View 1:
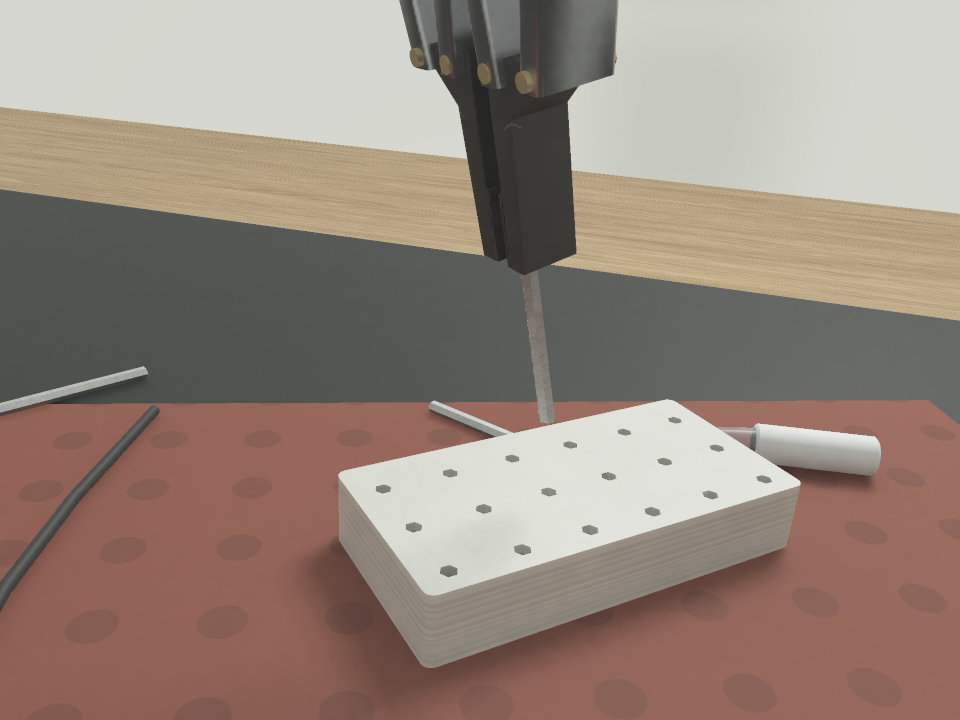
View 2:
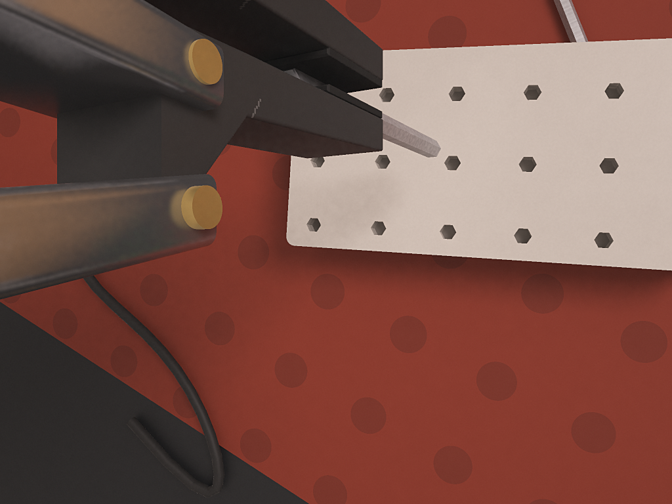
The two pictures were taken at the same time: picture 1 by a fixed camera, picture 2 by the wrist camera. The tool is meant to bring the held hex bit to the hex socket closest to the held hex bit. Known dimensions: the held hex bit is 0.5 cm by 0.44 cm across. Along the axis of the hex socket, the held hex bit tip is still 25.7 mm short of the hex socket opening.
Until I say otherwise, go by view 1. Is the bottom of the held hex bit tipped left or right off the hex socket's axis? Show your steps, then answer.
Bottom at (547, 419)
30 mm back along its center line: (536, 330)
If it were straight, that would be at (556, 324)
The difference has a component of 18.8 px left
At about 3.61 px/mm, that's 18.8 / 3.61 = 5.2 mm
Its top leans asin(5.2 / 30) = 10° that way, so its bottom points right
=> right
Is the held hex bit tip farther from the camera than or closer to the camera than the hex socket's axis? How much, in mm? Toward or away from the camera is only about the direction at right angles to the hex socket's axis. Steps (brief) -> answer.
Bottom at (547, 419), hex socket at (548, 491)
Gap along the axis ≈ 25.7 mm
Pushed straight in, it lands at (540, 494)
Its miss has a component of 3.4 px closer to the camera
Scale that way ≈ 1.75 px/mm
Offset = 3.4 / 1.75 = 1.9 mm
=> 1.9 mm closer
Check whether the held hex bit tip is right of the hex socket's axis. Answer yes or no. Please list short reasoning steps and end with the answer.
Bottom at (547, 419), hex socket at (548, 491)
Gap along the axis ≈ 25.7 mm
Pushed straight in, it lands at (540, 494)
Its miss has a component of 8.2 px left
Scale that way ≈ 3.29 px/mm
Offset = 8.2 / 3.29 = 2.5 mm
=> no
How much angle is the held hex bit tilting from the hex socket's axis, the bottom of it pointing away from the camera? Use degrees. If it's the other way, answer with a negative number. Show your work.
If it were straight, the held hex bit would be seen about 63° from end-on
It's seen about 55° from end-on
Its top leans 63 - 55 = 8° closer to the camera, so its bottom points farther from the camera
=> 8
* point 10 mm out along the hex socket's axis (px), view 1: (551, 463)
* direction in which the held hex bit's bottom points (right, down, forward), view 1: [0.14, 0.85, 0.51]
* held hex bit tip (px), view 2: (432, 149)
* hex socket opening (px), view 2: (452, 163)
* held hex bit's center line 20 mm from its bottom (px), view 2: (404, 136)
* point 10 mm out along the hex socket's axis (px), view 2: (449, 158)
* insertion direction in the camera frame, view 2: [0.29, 0.00, 0.96]
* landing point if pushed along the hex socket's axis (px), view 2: (442, 163)
